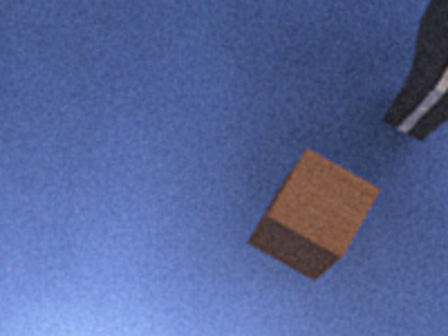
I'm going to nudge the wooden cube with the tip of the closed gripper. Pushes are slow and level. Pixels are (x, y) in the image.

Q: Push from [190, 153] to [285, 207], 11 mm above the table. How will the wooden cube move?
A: It slides along with almost no turn.
